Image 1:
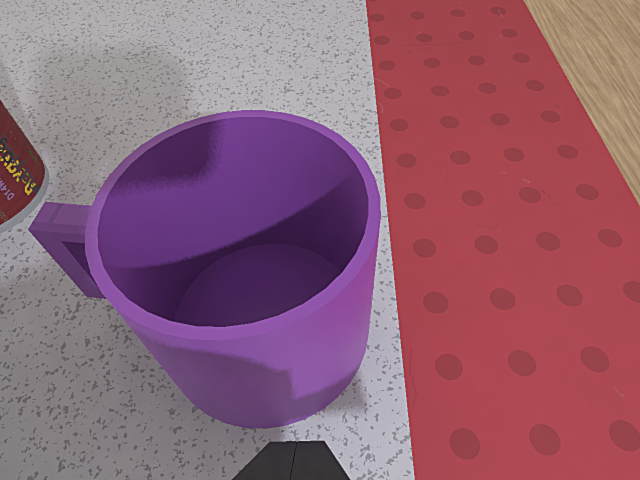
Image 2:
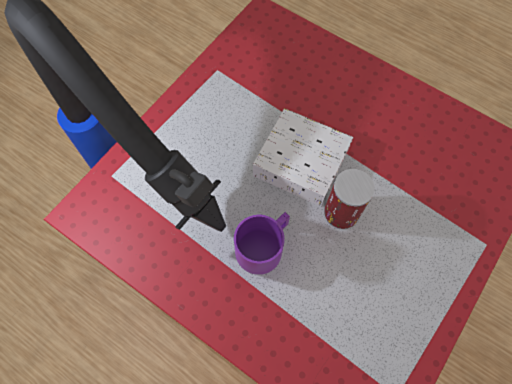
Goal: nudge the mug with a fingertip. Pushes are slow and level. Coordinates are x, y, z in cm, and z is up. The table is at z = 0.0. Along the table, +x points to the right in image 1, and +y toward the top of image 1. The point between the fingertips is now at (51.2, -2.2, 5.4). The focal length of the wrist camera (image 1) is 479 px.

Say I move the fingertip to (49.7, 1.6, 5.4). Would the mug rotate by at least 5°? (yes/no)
no

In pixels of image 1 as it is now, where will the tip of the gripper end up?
(252, 324)

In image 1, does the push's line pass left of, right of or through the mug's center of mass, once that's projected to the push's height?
Through it

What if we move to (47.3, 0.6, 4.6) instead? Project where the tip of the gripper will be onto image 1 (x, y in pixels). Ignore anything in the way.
(175, 367)

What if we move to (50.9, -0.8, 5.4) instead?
(288, 404)

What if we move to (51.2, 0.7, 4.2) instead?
(303, 370)
